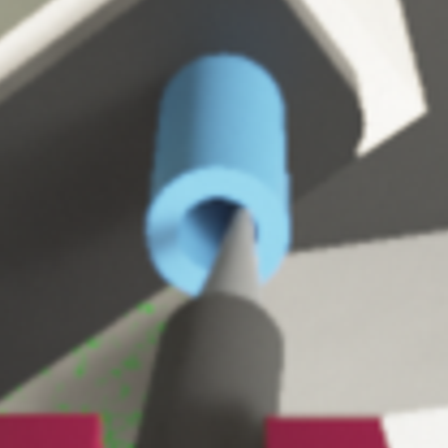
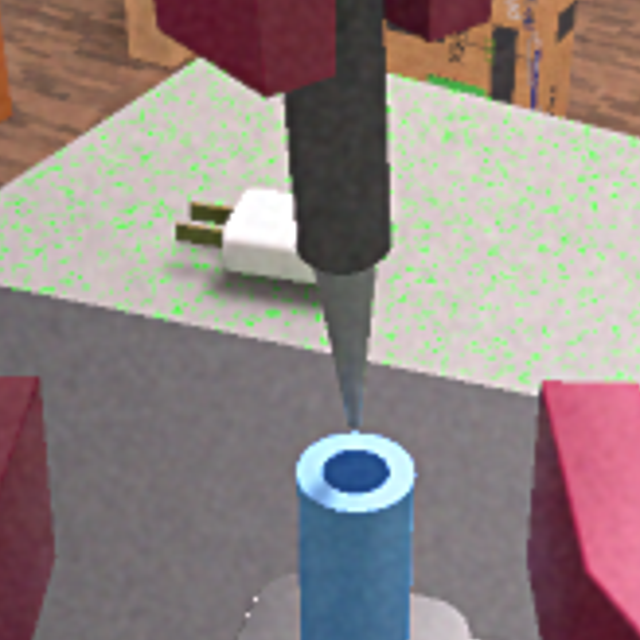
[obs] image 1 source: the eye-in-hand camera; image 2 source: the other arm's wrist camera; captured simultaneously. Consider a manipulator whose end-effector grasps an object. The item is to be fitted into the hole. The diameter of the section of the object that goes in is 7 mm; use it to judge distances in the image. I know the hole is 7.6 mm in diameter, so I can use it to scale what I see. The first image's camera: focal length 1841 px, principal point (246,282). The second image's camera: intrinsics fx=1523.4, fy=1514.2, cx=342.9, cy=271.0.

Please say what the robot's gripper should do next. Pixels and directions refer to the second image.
Swing the object's rear end 3 degrees to the right and 3 degrees further from the camera, pivoting on its tip. Shift the object 0.42 cm nearer to the camera. Then slide it straight in.
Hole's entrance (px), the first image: (217,234)
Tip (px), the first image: (244,214)
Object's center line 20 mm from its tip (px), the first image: (226,319)
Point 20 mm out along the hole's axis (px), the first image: (214,335)
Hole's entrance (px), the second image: (355,471)
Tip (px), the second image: (354,424)
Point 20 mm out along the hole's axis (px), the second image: (356,325)
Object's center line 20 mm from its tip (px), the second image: (346,282)
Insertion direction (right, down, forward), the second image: [0.00, 0.83, 0.56]
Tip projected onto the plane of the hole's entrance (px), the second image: (354,446)
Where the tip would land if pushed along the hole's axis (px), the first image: (244,200)
